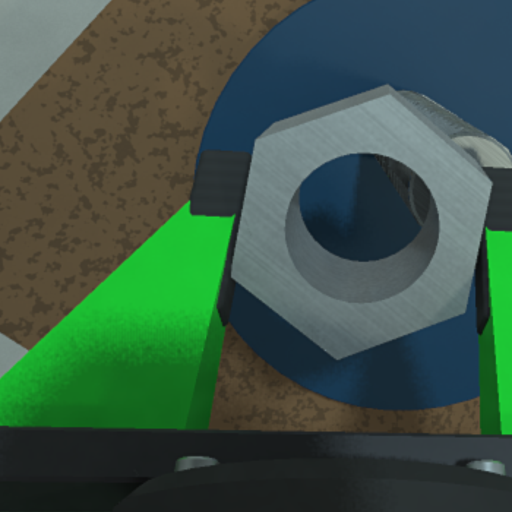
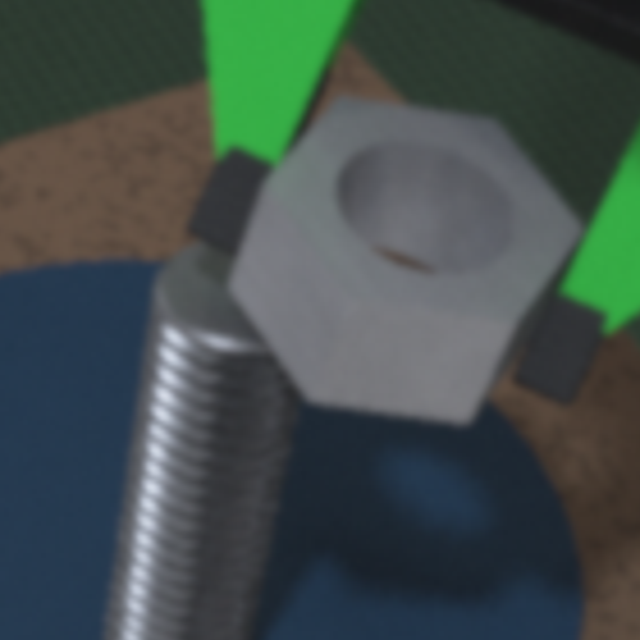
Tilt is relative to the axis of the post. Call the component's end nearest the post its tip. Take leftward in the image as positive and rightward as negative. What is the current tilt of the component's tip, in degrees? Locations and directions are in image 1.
-7°

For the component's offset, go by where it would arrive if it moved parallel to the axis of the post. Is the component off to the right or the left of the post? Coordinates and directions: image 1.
It's off to the left.

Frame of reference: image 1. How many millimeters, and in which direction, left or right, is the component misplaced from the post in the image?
20.7 mm, left
